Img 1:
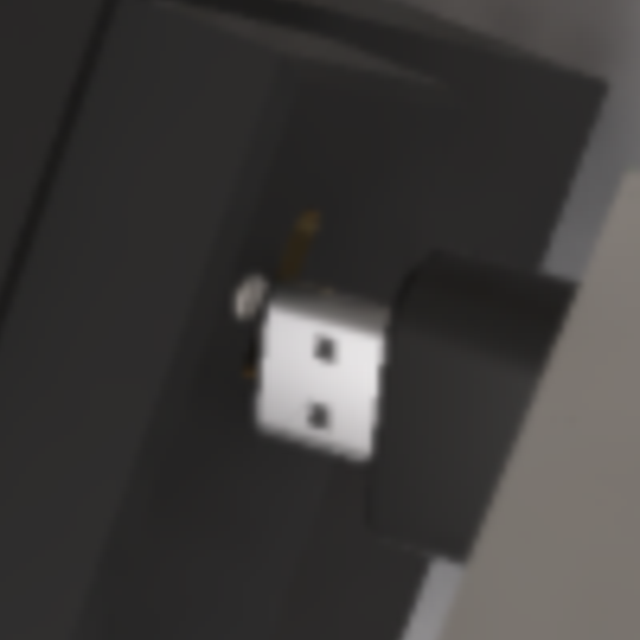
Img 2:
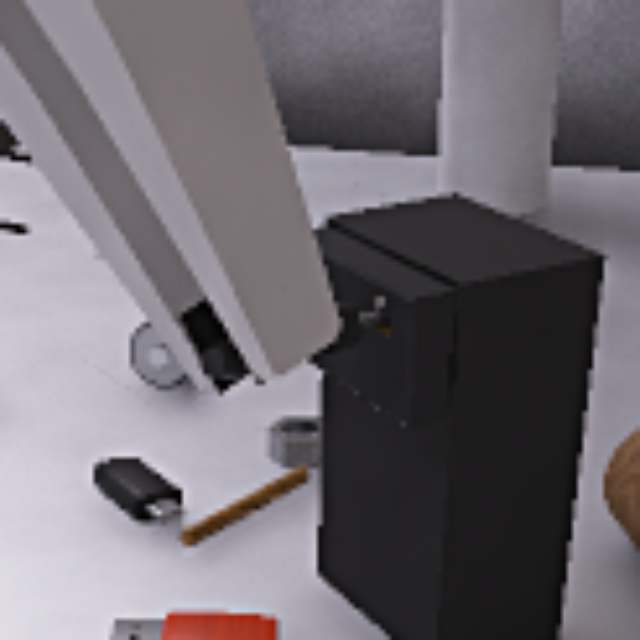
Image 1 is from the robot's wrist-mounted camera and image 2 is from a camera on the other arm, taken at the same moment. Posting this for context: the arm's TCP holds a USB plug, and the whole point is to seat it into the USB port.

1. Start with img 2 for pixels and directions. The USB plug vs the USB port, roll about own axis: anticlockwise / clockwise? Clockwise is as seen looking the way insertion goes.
Anticlockwise
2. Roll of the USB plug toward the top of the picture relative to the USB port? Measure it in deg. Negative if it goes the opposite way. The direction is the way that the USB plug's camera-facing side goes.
+23
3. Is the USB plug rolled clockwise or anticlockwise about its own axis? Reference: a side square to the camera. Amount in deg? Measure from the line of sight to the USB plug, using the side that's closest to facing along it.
Can't tell exactly from this view: somewhere between 23 degrees clockwise and 33 degrees anticlockwise. A closer look or another angle would help.
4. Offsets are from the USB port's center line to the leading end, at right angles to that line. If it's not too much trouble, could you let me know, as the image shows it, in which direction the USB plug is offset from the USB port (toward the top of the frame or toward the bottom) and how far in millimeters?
Toward the top of the frame, 1.2 mm
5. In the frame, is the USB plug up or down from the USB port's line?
It's up from the line in the frame.
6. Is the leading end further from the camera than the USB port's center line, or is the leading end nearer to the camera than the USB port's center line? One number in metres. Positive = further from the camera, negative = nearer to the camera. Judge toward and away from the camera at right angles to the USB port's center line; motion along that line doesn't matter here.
+0.0026
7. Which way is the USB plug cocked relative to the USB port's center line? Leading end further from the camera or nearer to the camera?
Further
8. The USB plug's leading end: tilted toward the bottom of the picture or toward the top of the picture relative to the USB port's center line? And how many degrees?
3 degrees up
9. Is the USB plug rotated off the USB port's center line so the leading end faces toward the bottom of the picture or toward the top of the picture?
Up
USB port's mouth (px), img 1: [280, 294]
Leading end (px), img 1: [269, 353]
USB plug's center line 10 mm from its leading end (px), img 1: [462, 408]
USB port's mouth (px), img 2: [380, 323]
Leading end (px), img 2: [370, 318]
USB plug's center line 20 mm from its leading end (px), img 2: [285, 342]
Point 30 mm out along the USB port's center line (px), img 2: [242, 351]
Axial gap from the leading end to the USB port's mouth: 0.0005 m
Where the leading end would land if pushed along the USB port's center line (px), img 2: [373, 318]
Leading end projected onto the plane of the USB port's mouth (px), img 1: [259, 349]
